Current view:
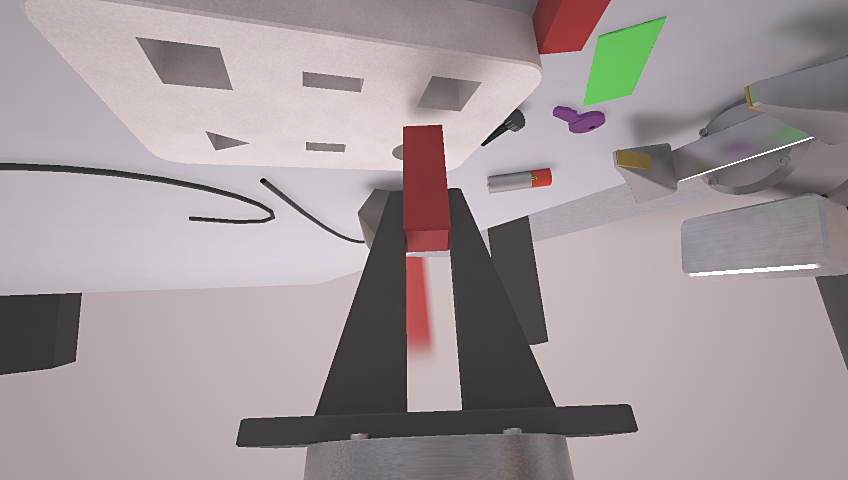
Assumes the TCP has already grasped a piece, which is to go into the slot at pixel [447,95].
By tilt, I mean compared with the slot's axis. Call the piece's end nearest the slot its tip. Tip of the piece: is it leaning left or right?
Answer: Right.
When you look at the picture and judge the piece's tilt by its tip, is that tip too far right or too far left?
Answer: The tip is too far right.
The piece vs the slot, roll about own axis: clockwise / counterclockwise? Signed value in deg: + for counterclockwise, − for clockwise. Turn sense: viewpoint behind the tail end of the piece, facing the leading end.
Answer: +18
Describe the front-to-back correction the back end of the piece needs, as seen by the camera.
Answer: Leaning away from the camera
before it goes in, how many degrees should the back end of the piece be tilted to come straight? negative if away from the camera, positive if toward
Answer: -20°
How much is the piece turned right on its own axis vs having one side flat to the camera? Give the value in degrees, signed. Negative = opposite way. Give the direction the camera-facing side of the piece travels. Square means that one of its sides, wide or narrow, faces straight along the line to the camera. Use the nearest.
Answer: 0
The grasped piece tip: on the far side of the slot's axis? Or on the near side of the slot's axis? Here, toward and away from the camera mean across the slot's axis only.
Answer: far side
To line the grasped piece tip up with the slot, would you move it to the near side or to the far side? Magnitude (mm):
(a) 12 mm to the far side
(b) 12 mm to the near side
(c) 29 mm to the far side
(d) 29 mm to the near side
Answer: b
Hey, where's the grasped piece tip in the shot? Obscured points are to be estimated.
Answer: [423, 138]
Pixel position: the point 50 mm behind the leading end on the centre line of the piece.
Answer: [427, 239]
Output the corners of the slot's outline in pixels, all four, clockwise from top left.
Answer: [432, 75], [481, 82], [460, 111], [416, 107]
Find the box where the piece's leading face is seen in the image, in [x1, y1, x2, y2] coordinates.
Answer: [405, 124, 439, 151]
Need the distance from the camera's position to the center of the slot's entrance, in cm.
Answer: 15.1 cm
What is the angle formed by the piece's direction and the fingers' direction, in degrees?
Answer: 0°
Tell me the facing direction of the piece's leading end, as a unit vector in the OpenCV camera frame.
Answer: [-0.03, -0.85, 0.52]
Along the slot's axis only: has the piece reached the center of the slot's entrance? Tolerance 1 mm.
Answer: no
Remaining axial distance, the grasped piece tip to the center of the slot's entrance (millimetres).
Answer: 11 mm
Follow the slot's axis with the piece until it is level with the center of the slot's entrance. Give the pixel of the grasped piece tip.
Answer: [420, 115]
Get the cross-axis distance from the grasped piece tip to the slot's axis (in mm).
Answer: 17 mm
